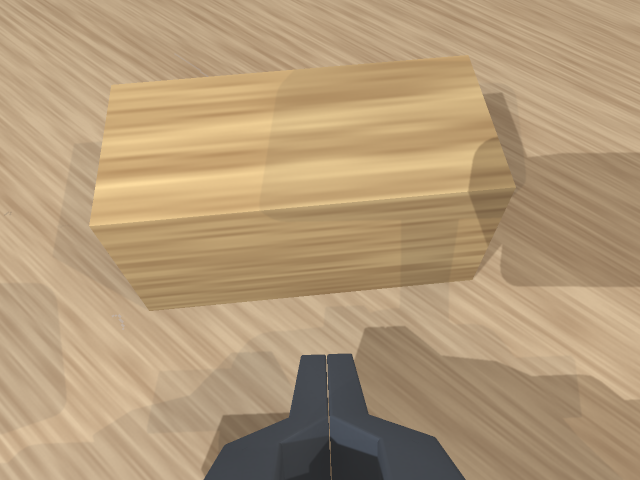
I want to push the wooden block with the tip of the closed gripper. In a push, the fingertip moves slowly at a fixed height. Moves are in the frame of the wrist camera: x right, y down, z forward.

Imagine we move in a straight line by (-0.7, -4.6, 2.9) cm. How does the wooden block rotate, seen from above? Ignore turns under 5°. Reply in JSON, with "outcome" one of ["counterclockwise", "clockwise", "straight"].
{"outcome": "straight"}

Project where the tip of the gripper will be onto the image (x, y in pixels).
(303, 214)

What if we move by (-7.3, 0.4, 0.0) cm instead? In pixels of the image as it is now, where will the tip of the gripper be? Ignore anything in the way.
(39, 406)

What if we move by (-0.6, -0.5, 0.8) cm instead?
(305, 362)
